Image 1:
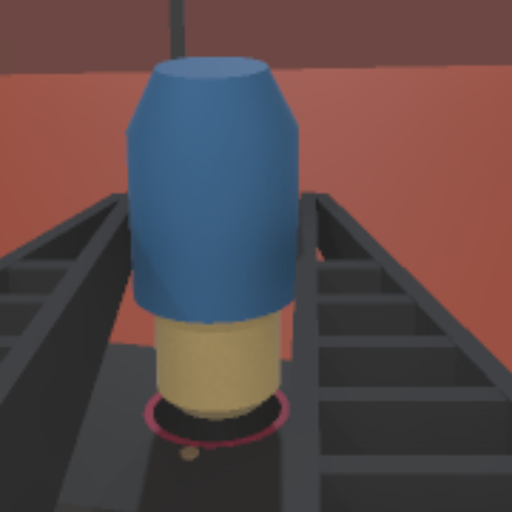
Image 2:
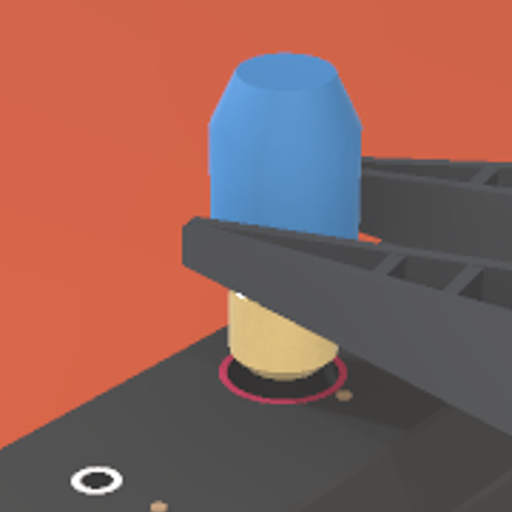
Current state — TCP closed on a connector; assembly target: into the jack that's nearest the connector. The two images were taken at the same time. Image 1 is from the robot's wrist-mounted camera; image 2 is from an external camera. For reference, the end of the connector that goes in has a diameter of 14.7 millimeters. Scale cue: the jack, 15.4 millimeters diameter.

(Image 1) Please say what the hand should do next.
It's lined up and straight, so guide it straight in.
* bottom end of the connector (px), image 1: (219, 397)
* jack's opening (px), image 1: (217, 409)
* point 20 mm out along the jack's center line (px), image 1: (213, 253)
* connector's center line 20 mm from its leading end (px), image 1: (215, 240)
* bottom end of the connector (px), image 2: (283, 361)
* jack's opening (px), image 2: (283, 372)
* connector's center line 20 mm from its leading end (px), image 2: (284, 224)
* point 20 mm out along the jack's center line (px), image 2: (284, 235)
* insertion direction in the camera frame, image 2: [-0.01, 0.79, 0.61]
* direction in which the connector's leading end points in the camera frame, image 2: [-0.01, 0.79, 0.61]
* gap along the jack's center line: 2 mm
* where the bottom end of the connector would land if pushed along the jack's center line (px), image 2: (283, 371)
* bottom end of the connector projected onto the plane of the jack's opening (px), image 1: (219, 409)
